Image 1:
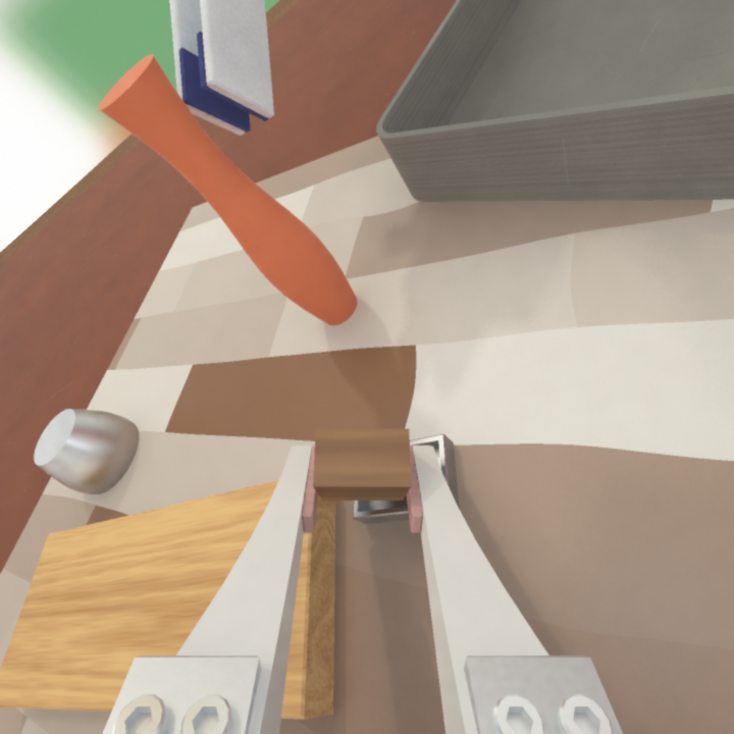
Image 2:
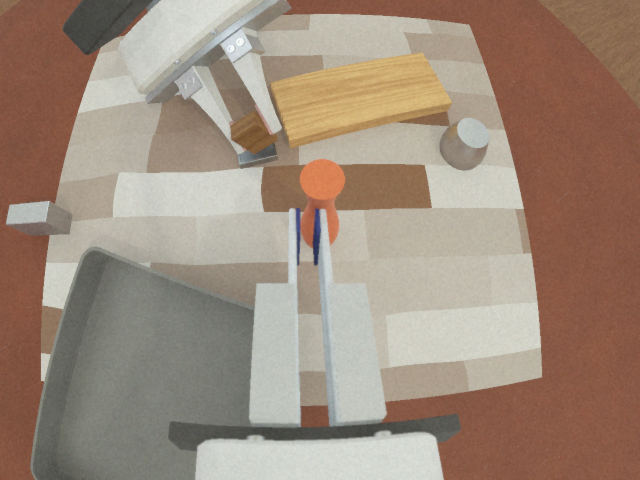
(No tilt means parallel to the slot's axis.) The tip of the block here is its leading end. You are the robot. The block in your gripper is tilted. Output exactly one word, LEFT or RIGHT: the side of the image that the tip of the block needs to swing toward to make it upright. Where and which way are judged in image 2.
LEFT
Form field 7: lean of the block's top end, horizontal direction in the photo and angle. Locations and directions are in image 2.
Left, 29°
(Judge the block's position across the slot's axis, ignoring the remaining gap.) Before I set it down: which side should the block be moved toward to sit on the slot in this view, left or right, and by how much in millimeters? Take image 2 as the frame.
Left, 7.5 millimeters
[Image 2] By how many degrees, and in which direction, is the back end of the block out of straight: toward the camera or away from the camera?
11°, away from the camera
